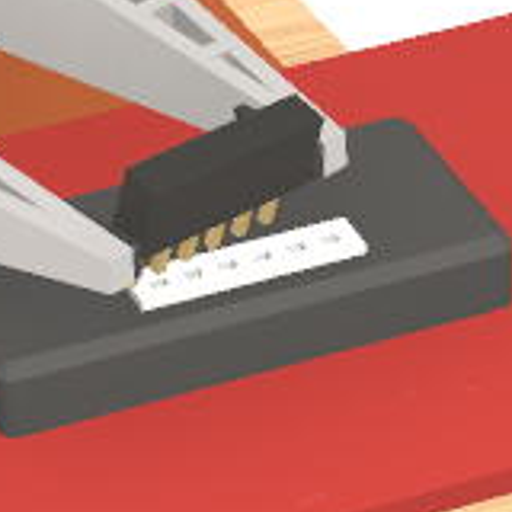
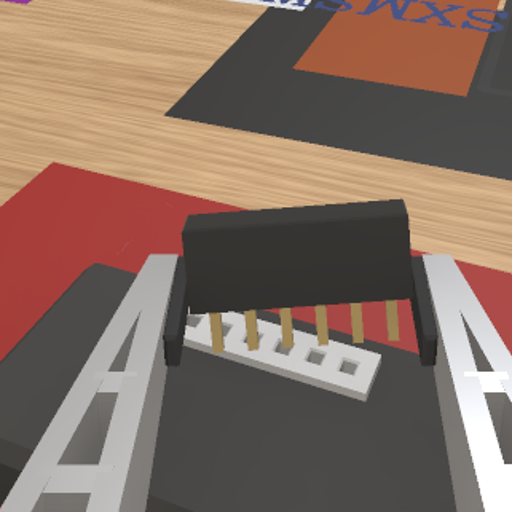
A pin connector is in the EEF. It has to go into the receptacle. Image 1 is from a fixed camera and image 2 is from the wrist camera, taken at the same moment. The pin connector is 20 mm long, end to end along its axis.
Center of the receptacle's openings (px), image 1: (244, 259)
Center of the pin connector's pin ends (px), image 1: (198, 251)
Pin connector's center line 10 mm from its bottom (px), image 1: (212, 196)
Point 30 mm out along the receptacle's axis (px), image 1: (236, 71)
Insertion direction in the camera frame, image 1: [0.02, 0.88, 0.47]
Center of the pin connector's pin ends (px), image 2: (305, 343)
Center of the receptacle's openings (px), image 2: (267, 342)
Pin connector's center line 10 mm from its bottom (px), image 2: (300, 279)
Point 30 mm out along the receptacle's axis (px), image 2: (264, 173)
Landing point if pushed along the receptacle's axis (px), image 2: (305, 357)
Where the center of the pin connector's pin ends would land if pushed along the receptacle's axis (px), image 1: (199, 267)

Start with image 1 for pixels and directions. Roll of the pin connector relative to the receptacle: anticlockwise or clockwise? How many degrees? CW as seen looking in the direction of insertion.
21.5° anticlockwise

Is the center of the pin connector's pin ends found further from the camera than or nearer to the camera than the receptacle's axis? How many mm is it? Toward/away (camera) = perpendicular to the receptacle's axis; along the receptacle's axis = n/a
2 mm nearer

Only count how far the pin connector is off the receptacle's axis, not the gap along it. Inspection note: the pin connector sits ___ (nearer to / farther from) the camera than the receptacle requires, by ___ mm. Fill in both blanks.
Nearer to, 2 mm

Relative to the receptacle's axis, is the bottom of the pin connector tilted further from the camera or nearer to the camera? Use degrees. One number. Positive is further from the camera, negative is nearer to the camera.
8.1

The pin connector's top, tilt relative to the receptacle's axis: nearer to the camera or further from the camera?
Nearer

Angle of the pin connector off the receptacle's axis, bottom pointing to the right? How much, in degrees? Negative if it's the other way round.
-13.5

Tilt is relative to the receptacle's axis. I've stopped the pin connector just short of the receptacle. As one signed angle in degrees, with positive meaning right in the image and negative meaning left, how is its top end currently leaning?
13.5°

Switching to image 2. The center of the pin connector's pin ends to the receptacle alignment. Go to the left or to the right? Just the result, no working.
Left
